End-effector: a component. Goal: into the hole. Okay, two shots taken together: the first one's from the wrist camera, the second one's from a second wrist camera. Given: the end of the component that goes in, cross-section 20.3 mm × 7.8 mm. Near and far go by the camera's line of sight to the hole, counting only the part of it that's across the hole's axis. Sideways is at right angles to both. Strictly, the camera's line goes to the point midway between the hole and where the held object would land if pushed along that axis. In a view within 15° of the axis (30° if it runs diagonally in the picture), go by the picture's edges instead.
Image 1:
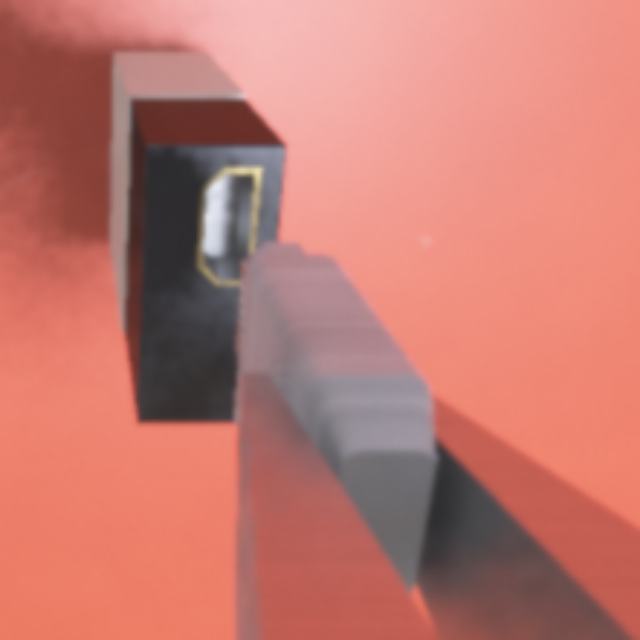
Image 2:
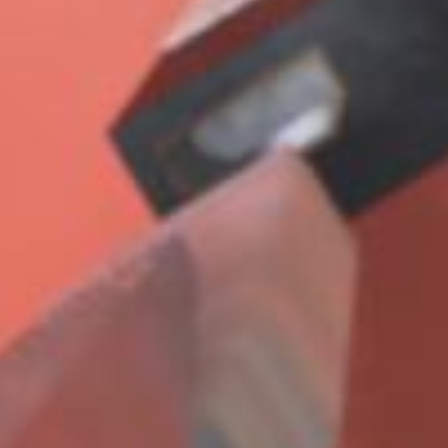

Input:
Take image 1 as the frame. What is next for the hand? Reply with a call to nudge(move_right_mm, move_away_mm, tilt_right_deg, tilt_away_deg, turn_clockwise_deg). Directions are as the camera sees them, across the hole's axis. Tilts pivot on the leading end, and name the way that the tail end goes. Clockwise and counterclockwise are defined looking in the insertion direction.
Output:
nudge(0.1, -0.1, 0, 0, 0)
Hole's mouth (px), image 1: (228, 228)
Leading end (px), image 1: (265, 304)
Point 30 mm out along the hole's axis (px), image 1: (268, 309)
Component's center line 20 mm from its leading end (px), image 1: (303, 383)
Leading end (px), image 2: (220, 232)
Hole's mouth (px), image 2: (256, 131)
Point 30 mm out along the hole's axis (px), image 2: (216, 240)
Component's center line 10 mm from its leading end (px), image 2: (202, 280)
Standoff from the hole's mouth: 28.4 mm
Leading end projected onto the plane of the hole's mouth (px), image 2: (257, 131)
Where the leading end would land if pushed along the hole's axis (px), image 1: (228, 229)
